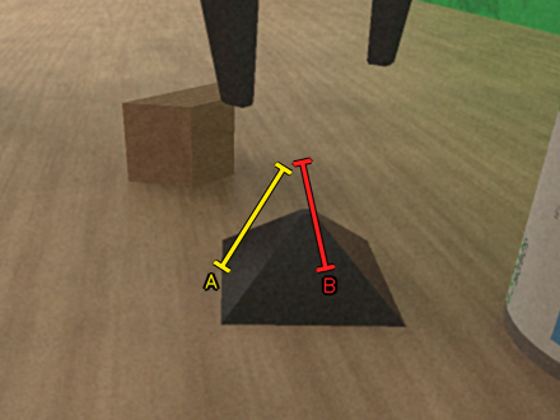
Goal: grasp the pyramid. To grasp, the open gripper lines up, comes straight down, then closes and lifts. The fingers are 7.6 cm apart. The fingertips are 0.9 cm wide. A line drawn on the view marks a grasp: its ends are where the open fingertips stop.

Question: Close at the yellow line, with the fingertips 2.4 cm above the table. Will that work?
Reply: No
